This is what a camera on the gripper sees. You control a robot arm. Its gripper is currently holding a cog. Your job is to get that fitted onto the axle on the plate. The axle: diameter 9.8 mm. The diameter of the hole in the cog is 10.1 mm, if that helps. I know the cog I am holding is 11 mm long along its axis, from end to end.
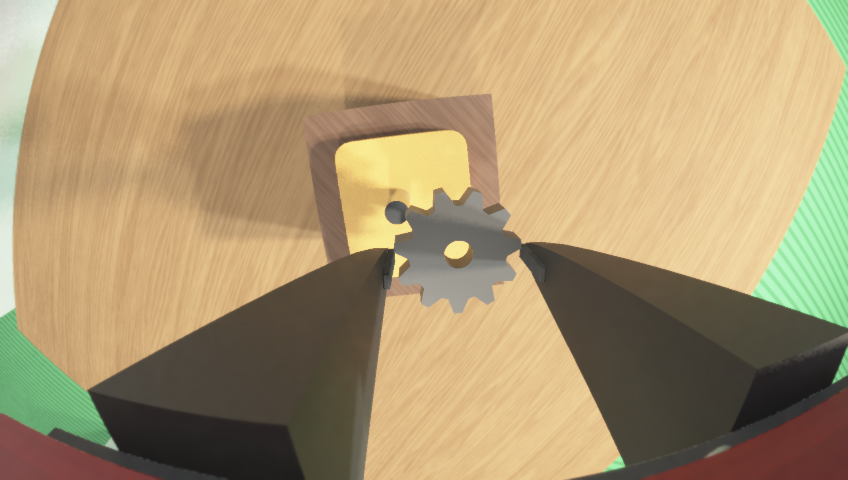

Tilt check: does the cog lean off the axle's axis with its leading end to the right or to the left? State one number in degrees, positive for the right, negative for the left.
-2
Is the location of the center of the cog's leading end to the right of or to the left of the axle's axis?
Right
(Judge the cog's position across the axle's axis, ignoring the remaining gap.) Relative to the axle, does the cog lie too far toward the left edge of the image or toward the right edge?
It lies too far toward the right edge.
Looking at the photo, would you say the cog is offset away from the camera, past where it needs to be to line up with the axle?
Yes
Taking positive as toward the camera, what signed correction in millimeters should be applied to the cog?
+11 mm
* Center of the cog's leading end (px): (455, 245)
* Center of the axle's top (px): (396, 212)
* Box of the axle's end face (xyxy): [384, 200, 409, 224]
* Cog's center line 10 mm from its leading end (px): (458, 254)
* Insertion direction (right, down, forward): [-0.01, -0.30, 0.95]
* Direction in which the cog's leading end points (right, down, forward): [-0.04, -0.28, 0.96]
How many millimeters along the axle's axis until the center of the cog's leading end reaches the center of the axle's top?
Can't tell exactly when looking along the axis: probably 10 to 26 mm. A side view would settle it.
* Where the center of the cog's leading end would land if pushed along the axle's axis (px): (452, 235)
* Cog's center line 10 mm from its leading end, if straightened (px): (457, 255)
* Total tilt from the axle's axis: 2°
